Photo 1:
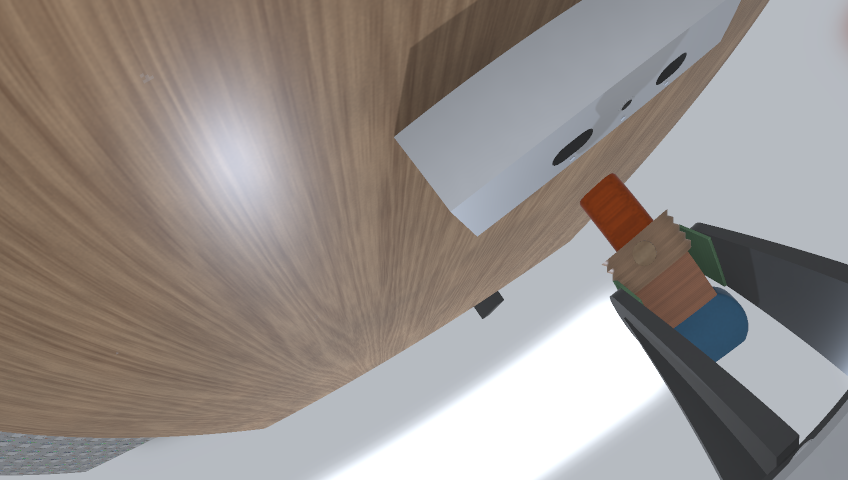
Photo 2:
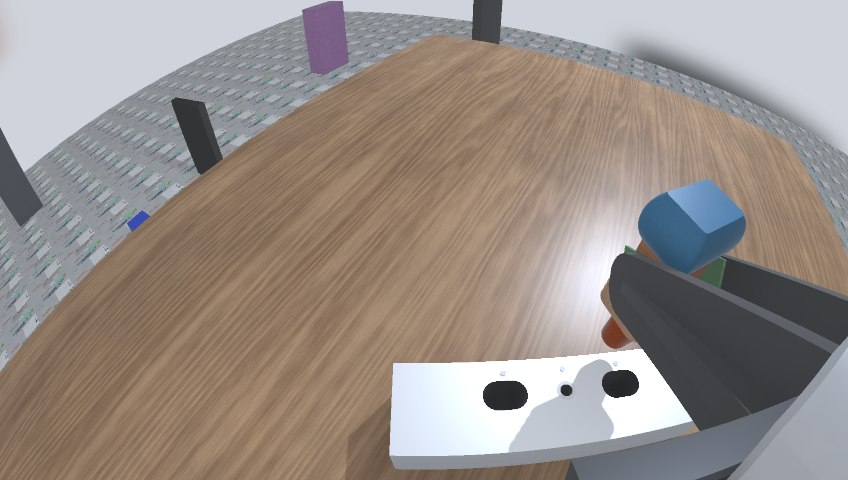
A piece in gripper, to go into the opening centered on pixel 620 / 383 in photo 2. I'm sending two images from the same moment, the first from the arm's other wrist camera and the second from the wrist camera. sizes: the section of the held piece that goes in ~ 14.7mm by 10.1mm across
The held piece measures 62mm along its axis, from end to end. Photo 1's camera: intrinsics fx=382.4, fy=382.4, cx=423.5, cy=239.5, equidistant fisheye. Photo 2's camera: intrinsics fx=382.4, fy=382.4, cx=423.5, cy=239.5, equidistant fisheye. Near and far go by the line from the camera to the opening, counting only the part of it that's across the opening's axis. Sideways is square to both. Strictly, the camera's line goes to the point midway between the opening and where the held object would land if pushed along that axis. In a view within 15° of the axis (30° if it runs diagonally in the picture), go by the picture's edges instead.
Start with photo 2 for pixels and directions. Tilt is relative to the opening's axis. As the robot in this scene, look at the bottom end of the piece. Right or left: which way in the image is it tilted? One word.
left
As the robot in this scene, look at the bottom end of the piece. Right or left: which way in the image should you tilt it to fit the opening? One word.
right
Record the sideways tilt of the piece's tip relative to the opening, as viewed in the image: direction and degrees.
Left, 2.1°
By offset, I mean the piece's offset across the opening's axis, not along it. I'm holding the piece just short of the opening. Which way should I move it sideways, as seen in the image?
Right.
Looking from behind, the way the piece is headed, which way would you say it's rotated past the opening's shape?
Counterclockwise.
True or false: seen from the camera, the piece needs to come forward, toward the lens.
True
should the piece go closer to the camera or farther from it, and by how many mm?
closer to the camera, 8 mm
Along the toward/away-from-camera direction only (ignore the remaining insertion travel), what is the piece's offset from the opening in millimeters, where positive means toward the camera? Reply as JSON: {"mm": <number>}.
{"mm": -8}
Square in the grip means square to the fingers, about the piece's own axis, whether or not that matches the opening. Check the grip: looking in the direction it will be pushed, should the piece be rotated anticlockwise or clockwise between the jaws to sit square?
It should be rotated clockwise between the jaws.
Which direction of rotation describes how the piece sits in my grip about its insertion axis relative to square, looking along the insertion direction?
Counterclockwise
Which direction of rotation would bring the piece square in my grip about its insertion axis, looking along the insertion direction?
Clockwise
